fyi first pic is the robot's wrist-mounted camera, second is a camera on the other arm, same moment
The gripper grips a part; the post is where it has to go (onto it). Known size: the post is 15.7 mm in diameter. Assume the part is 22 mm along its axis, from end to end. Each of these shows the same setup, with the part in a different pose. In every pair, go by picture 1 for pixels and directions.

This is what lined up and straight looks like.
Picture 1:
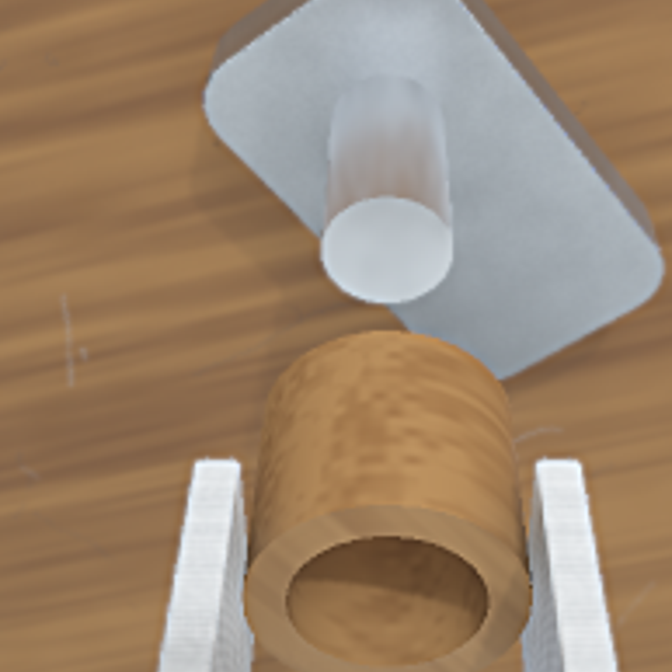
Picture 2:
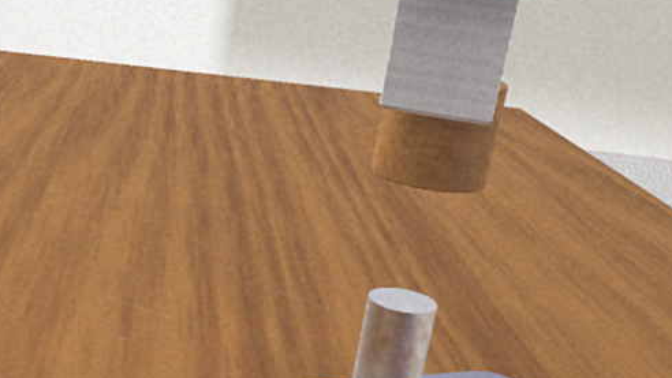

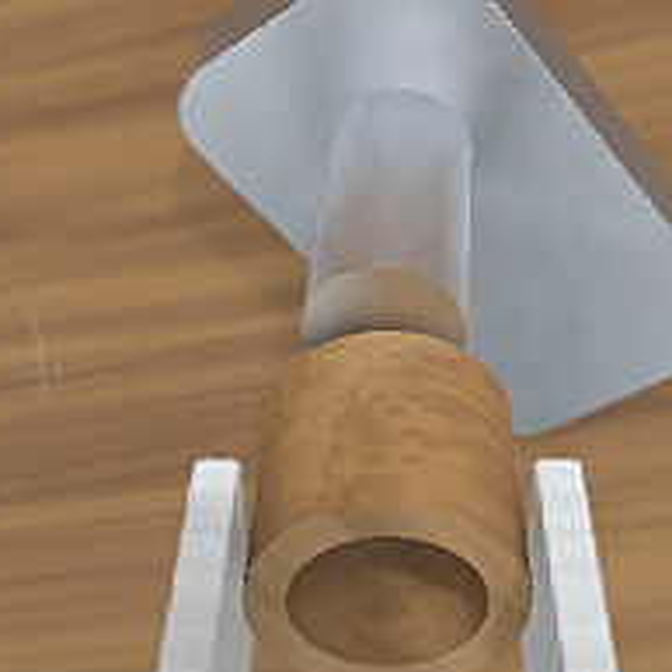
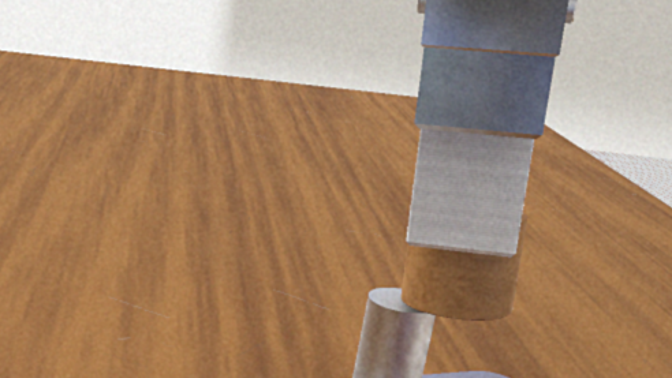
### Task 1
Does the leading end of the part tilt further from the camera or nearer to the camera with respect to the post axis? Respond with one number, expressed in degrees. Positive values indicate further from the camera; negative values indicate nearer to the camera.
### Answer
4
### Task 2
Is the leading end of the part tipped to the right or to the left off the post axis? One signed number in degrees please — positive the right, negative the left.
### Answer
-3
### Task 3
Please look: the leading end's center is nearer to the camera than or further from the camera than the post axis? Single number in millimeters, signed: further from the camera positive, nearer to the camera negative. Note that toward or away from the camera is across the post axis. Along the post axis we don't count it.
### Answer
12
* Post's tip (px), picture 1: (384, 330)
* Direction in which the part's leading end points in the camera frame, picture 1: [0.00, -0.56, 0.83]

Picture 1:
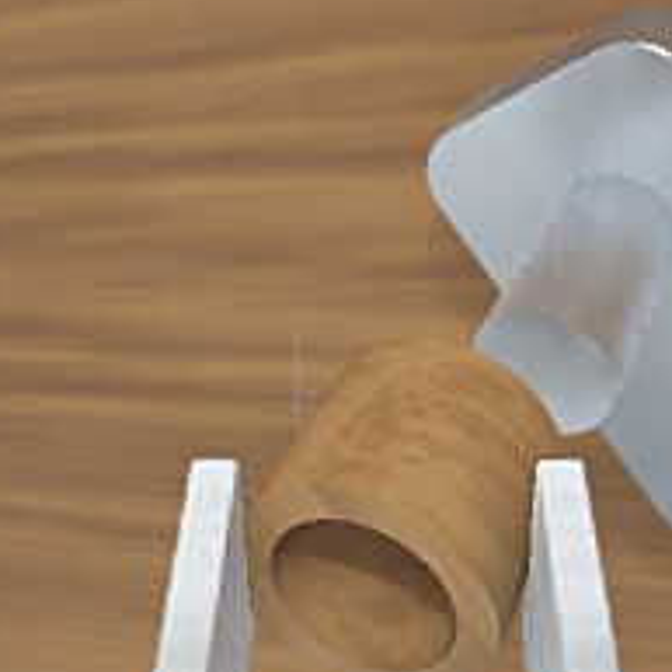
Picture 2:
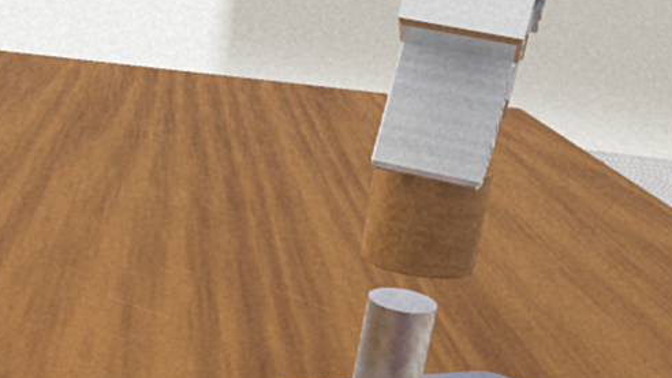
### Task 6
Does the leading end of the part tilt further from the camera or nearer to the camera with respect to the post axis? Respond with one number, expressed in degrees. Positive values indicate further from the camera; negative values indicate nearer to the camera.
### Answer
2
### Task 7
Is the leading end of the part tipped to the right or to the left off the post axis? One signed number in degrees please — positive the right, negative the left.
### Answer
-2
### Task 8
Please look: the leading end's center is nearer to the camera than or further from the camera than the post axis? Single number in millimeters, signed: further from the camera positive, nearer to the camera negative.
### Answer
4
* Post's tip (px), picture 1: (542, 374)
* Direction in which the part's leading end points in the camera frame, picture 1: [0.37, -0.47, 0.80]

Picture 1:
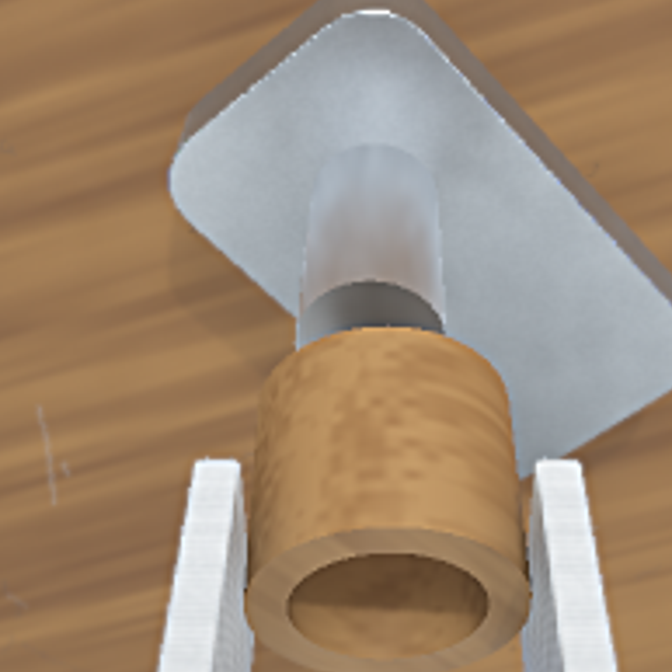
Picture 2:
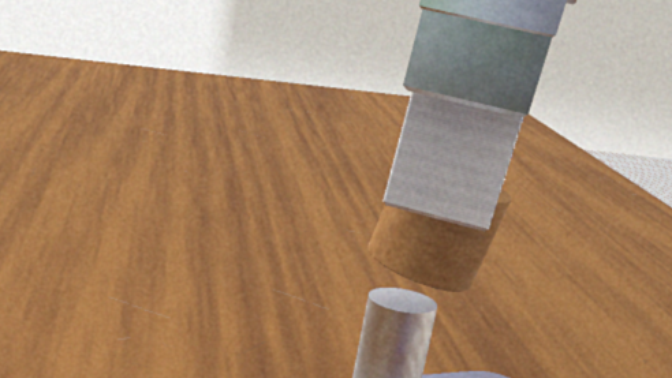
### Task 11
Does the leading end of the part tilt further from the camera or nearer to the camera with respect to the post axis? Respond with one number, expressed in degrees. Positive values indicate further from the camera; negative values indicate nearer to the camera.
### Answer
-11
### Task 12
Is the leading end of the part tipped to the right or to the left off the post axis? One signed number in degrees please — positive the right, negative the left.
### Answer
-2
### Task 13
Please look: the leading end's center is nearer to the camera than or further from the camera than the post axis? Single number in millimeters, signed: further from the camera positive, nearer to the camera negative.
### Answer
2
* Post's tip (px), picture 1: (370, 343)
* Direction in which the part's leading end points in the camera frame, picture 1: [-0.02, -0.67, 0.75]

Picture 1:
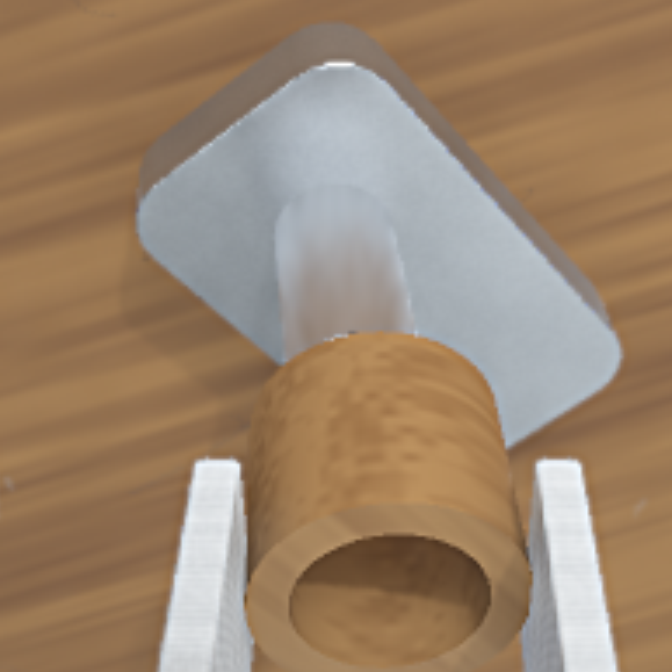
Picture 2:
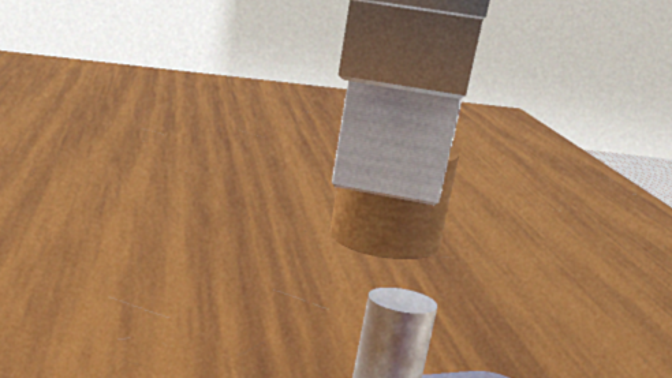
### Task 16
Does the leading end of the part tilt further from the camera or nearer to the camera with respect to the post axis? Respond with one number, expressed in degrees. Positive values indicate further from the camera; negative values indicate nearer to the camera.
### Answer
1
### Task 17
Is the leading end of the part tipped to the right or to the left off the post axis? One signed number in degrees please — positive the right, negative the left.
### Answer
3
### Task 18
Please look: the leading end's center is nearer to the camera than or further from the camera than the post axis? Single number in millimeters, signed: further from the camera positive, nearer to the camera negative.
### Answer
-7
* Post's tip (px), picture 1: (357, 386)
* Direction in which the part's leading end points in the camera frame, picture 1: [-0.07, -0.55, 0.83]

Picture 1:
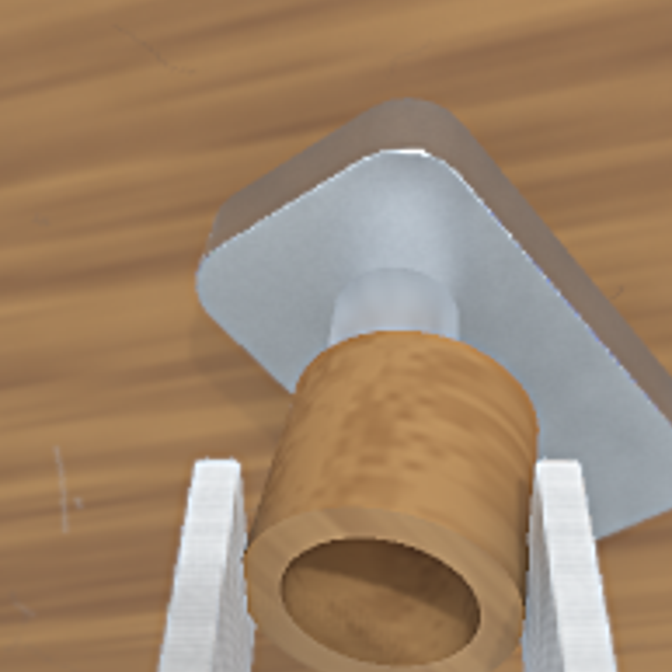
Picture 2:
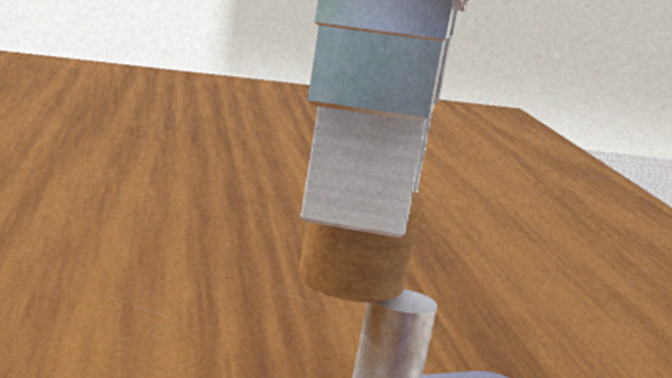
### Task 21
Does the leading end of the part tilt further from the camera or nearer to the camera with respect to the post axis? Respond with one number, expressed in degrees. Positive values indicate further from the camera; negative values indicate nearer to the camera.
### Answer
-1
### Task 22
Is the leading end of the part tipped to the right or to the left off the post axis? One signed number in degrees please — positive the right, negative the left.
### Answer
5
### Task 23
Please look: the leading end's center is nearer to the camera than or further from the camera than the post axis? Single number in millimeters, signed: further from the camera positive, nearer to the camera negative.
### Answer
-13
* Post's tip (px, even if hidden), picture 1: (376, 497)
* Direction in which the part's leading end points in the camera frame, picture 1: [0.16, -0.58, 0.80]
